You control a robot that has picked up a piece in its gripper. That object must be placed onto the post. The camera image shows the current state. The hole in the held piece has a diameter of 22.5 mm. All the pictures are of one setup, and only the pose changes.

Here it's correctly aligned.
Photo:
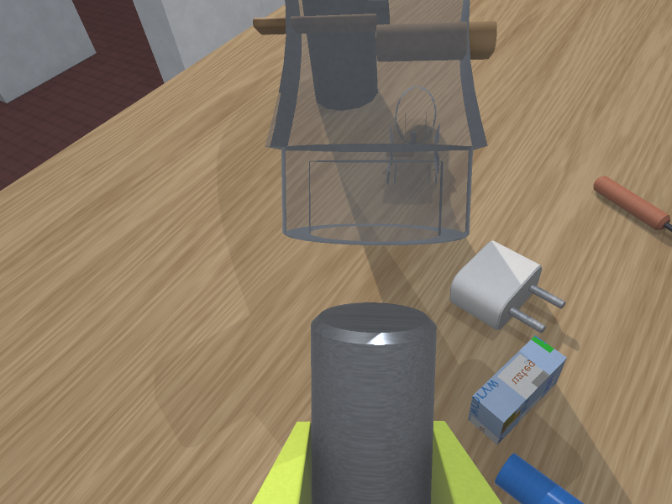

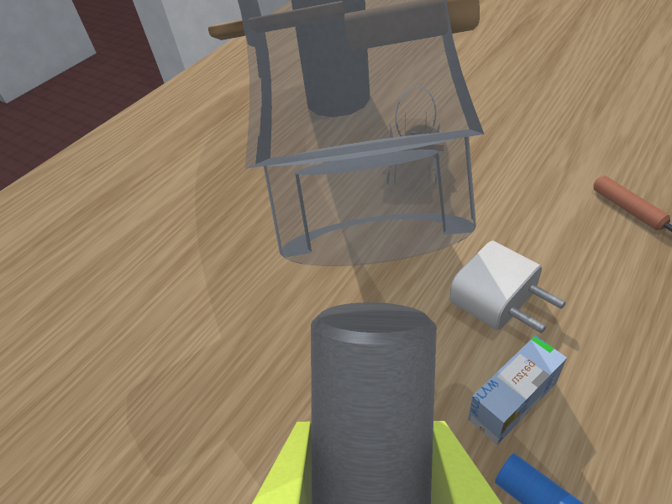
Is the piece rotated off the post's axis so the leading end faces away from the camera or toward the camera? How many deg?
7° away
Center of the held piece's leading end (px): [375, 235]

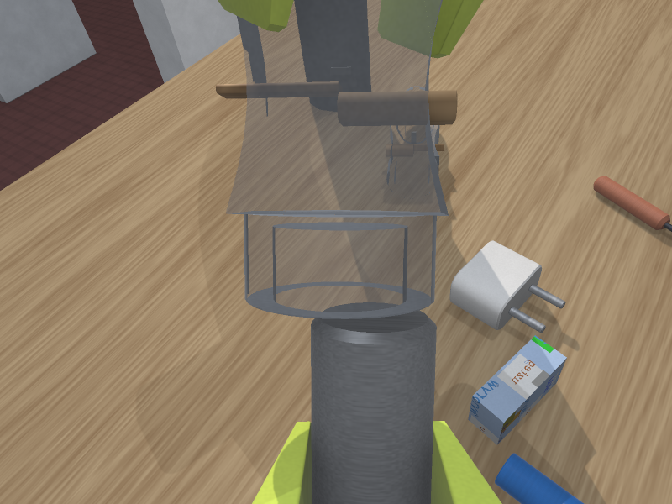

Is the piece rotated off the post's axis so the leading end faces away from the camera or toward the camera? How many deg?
3° toward
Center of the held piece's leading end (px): [339, 297]

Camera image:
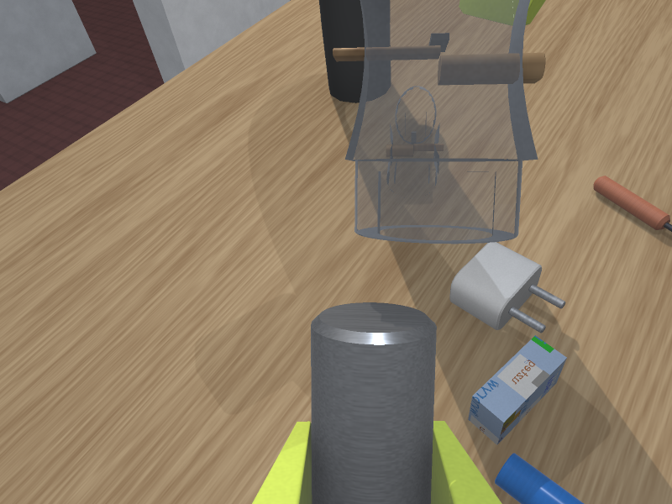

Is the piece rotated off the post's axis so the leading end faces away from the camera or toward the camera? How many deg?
0°
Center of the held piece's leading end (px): [434, 233]

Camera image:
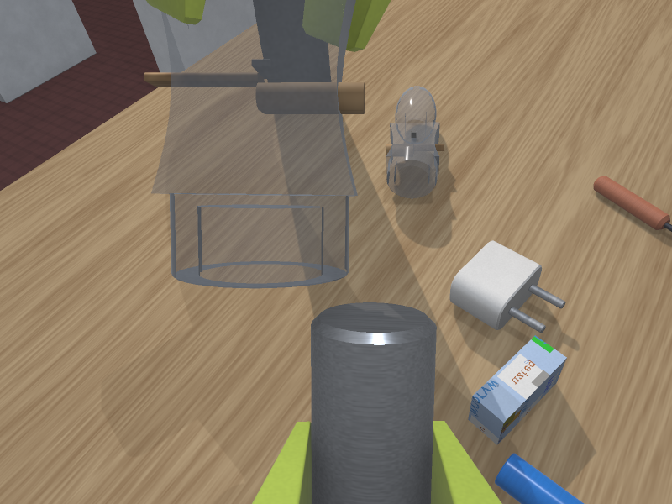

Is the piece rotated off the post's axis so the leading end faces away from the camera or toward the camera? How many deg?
2° toward
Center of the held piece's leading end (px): [262, 272]
